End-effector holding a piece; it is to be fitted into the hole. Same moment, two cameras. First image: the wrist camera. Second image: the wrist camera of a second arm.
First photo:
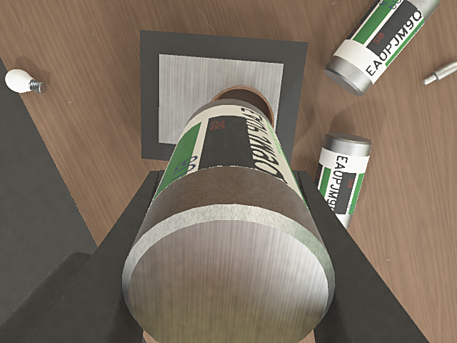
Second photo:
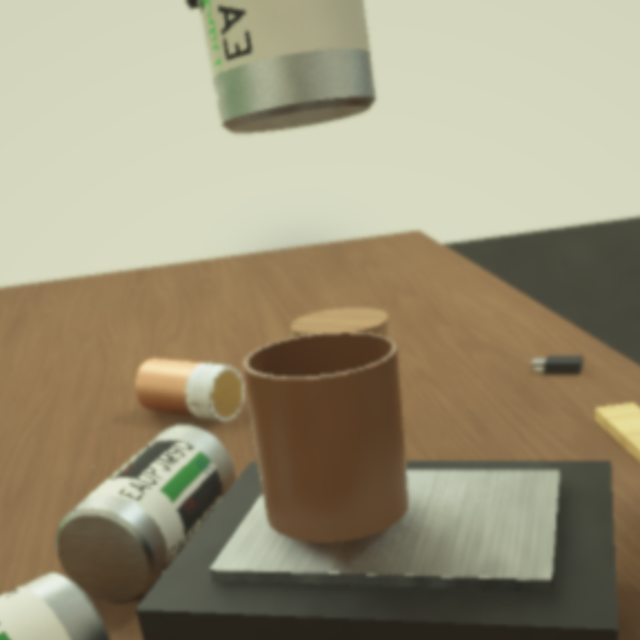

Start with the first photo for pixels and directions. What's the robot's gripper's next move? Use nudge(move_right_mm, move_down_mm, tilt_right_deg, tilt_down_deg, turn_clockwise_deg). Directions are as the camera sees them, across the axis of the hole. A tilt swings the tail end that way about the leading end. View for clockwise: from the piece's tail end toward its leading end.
nudge(1.9, -0.2, -4, -8, 0)
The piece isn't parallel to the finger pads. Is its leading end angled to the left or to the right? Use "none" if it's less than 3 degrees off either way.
none
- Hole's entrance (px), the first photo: (238, 123)
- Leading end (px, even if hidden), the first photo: (228, 144)
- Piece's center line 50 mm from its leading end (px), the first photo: (228, 198)
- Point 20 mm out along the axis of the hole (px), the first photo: (237, 127)
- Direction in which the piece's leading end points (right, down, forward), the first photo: [0.00, -0.44, 0.90]
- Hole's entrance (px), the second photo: (319, 353)
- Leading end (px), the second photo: (299, 120)
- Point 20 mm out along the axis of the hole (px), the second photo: (312, 290)
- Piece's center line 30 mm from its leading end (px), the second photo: (281, 3)
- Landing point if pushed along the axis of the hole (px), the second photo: (325, 353)
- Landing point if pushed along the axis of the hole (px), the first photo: (235, 123)
